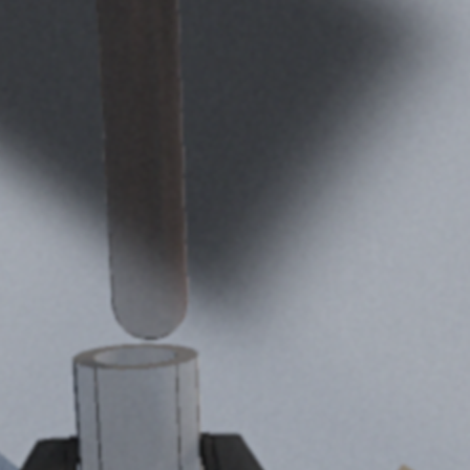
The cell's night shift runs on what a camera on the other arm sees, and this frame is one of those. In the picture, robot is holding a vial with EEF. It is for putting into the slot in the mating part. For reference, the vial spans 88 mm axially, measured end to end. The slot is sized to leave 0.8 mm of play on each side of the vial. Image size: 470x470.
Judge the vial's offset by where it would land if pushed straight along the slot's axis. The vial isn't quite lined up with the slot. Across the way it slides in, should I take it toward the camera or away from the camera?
away
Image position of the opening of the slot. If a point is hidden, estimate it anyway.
(135, 355)
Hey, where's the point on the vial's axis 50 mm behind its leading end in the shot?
(139, 41)
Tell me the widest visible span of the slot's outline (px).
83 px
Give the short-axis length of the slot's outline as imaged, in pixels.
17 px
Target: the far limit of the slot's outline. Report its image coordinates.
(135, 347)
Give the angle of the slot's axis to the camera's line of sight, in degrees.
78 degrees
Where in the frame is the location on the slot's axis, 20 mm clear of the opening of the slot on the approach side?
(130, 244)
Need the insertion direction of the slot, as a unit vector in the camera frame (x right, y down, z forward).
[0.04, 0.98, 0.22]
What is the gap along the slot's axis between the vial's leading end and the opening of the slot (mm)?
3.6 mm
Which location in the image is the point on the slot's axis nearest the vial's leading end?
(134, 336)
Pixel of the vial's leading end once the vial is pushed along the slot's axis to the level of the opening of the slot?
(152, 358)
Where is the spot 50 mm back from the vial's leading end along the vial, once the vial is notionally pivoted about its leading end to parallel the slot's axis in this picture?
(139, 41)
